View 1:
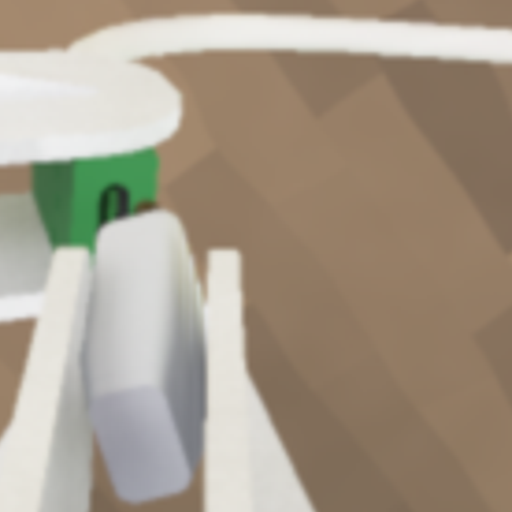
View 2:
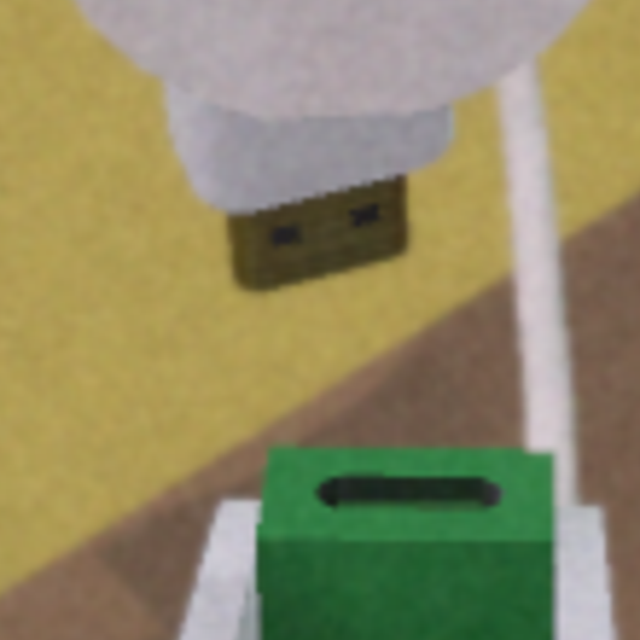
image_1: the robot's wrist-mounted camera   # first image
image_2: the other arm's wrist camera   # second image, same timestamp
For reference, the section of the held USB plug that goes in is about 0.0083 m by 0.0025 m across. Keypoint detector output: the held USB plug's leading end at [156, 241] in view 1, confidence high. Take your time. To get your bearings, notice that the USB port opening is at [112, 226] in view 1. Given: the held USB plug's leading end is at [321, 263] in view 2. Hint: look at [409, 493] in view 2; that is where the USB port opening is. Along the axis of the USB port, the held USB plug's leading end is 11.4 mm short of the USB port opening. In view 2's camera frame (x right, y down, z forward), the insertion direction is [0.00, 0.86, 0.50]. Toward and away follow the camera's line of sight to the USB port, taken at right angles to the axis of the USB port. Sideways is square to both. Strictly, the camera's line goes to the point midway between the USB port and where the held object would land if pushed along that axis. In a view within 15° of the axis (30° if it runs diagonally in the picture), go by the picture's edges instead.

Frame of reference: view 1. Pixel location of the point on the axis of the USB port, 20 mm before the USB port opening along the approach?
[157, 328]
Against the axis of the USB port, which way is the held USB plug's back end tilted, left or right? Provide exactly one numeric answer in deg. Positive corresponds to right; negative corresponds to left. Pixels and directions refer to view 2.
-2
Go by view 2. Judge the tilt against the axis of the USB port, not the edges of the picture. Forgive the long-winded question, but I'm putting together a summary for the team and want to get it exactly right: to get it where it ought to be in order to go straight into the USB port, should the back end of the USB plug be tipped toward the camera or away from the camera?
Away
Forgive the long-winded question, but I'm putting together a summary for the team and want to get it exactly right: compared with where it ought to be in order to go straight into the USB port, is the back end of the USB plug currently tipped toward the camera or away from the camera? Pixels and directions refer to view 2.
Toward
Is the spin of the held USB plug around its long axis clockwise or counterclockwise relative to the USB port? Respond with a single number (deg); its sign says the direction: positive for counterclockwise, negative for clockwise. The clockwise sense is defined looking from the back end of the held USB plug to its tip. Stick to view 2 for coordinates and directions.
+21
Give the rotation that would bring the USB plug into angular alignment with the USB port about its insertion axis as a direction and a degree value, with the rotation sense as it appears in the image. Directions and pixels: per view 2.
clockwise 21 deg
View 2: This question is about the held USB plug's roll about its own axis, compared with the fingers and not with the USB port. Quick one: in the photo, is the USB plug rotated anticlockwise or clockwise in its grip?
It's rotated anticlockwise in its grip.
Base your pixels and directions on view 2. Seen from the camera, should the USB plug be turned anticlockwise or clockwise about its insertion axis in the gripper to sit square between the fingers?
Clockwise
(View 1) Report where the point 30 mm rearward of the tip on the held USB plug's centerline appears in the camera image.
[142, 412]
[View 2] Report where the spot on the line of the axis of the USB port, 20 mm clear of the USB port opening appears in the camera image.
[405, 103]
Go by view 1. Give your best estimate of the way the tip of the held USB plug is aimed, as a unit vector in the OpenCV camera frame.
[0.02, -0.37, 0.93]
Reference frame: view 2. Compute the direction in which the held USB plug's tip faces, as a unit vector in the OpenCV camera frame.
[0.03, 0.72, 0.70]
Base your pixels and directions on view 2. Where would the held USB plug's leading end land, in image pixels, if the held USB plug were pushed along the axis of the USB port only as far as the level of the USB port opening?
[327, 475]
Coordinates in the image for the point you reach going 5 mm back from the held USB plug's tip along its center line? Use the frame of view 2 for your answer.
[314, 178]
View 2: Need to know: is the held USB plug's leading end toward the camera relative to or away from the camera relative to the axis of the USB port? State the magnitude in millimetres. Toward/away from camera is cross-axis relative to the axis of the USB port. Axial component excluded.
away, 1.7 mm
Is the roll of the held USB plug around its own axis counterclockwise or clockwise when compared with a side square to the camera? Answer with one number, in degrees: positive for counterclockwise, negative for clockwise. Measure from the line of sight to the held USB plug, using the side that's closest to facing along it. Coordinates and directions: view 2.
+15
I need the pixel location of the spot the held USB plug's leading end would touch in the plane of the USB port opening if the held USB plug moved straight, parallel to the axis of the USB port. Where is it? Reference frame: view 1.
[130, 187]
